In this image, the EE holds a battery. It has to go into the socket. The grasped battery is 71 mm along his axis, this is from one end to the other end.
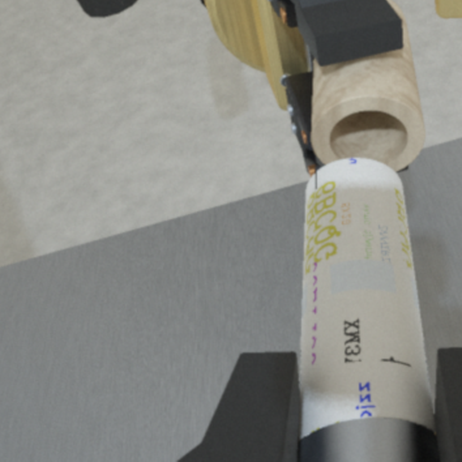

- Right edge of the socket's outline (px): [408, 137]
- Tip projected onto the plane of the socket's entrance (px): [351, 104]
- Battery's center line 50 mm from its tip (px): [366, 429]

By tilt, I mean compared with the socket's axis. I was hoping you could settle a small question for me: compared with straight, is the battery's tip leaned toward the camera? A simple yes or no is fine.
No

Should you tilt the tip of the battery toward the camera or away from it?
toward

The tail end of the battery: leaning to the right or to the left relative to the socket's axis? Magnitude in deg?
Right, 1°

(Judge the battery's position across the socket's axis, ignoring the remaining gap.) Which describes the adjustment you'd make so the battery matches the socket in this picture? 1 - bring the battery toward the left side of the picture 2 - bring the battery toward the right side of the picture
2

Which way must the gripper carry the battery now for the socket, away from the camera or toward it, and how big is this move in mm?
Away from the camera, 12.9 mm.
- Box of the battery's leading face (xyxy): [306, 156, 402, 223]
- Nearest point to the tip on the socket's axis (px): [374, 227]
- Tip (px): [354, 191]
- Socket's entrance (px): [368, 140]
